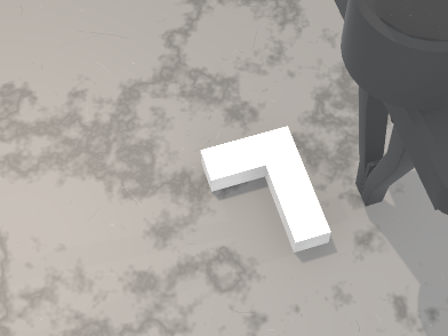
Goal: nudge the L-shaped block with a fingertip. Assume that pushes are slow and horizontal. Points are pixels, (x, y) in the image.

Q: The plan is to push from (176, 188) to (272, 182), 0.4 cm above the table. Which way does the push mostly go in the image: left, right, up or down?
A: right

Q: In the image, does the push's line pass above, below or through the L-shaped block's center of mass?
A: Through it

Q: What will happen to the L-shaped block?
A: It slides along with almost no turn.
